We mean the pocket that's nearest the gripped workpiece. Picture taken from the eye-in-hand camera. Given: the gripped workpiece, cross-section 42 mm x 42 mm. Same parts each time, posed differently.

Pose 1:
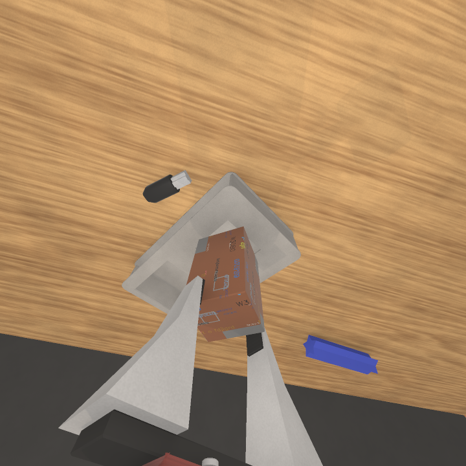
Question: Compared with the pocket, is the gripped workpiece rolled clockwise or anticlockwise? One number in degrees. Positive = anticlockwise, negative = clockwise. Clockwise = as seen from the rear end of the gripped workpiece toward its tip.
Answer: -24
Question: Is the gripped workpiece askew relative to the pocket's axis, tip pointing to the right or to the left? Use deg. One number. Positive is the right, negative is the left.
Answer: 0
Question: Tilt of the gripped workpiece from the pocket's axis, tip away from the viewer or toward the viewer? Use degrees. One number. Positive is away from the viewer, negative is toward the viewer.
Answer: 0
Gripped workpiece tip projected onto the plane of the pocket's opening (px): (229, 245)
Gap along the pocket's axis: 8.2 mm

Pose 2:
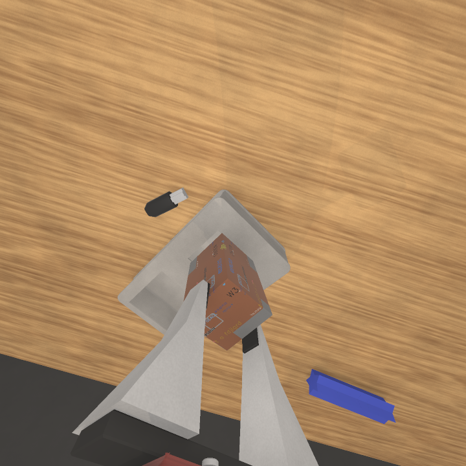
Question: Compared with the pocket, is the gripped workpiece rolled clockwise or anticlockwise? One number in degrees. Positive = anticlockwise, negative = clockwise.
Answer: -1
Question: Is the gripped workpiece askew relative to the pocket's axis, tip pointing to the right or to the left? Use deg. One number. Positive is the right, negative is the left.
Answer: -10
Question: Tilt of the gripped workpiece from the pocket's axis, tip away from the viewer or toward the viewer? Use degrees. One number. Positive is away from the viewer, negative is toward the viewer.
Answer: 3
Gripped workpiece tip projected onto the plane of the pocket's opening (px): (223, 256)
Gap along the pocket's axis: 11.0 mm

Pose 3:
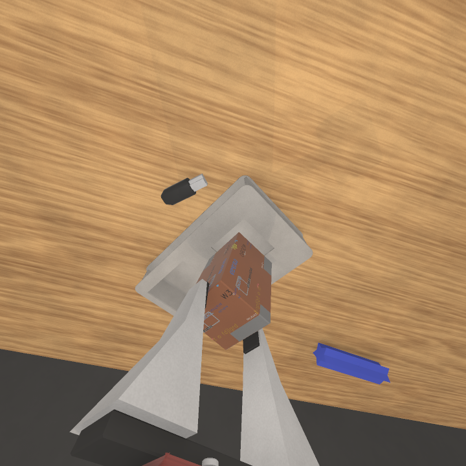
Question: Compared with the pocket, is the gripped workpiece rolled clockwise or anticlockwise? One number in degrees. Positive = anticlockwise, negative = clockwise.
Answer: 3
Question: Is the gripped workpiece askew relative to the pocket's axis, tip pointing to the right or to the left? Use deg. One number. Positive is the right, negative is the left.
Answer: 10
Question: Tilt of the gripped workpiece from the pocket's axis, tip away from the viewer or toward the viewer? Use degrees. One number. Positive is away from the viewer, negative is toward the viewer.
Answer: 4
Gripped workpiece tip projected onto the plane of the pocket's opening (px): (239, 251)
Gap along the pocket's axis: 16.0 mm

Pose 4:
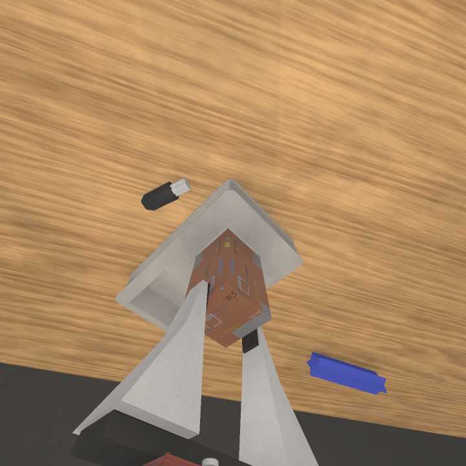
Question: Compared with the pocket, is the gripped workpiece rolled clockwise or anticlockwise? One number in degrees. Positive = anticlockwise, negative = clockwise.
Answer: 0
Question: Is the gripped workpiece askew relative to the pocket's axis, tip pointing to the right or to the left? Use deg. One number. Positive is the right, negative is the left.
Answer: 0
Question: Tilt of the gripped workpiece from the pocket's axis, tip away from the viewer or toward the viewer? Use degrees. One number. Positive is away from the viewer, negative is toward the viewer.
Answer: 0
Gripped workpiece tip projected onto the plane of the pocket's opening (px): (228, 256)
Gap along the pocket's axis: 0.1 mm

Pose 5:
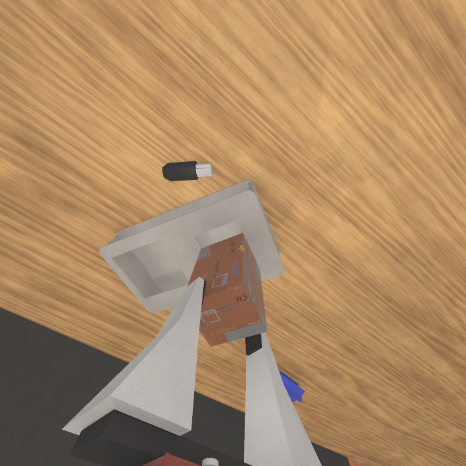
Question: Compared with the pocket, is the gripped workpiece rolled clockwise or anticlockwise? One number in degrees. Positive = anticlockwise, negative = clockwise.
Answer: 1
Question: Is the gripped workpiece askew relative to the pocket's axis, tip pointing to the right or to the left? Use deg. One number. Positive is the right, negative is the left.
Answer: 1
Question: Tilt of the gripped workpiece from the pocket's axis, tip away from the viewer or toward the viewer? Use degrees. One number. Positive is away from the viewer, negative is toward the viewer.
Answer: 3
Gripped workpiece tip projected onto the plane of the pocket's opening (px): (231, 248)
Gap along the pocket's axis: 18.2 mm

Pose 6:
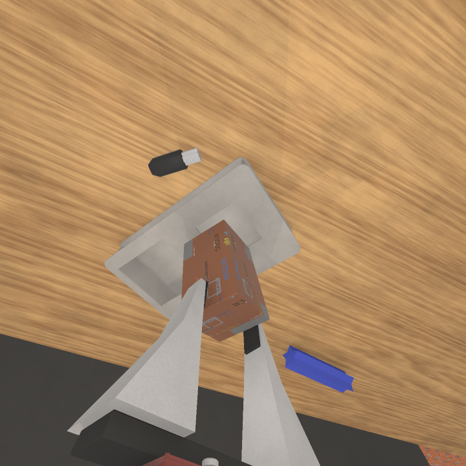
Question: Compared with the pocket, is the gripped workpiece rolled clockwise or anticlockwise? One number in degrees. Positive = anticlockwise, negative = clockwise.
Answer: -1
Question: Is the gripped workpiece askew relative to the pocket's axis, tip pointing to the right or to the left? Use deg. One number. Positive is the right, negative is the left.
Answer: -9
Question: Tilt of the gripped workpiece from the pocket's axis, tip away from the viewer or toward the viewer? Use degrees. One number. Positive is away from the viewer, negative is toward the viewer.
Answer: -11
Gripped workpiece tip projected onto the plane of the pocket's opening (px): (218, 239)
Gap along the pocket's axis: 11.6 mm

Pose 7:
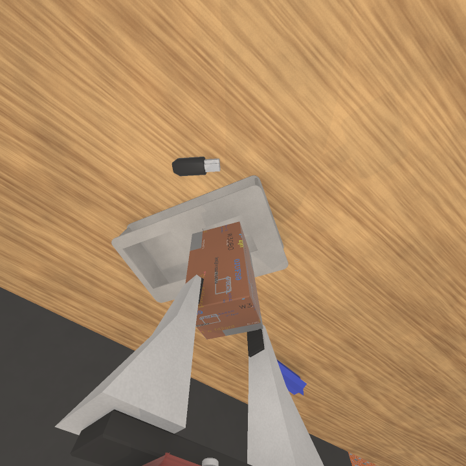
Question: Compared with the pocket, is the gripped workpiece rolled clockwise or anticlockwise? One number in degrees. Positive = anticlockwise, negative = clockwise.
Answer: -7
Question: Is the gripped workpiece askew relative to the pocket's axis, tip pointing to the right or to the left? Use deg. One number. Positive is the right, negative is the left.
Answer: -8
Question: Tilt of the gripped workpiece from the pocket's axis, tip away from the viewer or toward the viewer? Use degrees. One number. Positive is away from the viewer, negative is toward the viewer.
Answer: -10
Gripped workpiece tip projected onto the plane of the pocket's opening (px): (226, 228)
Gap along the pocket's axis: 30.3 mm

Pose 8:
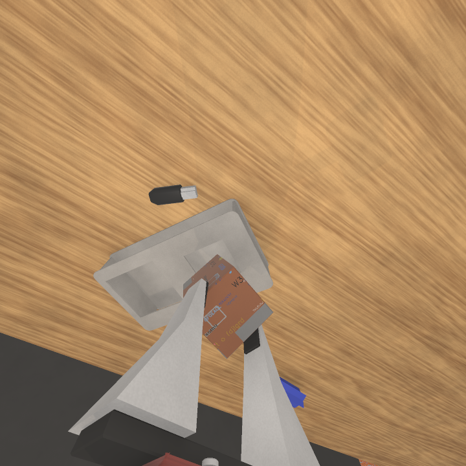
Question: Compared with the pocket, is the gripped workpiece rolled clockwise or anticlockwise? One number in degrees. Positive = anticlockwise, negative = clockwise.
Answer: 12
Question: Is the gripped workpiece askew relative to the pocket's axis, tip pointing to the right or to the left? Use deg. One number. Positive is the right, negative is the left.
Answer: -9
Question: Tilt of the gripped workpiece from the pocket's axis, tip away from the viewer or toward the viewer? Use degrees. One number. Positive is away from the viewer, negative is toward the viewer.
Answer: 28
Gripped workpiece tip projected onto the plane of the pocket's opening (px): (216, 268)
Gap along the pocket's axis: 25.2 mm
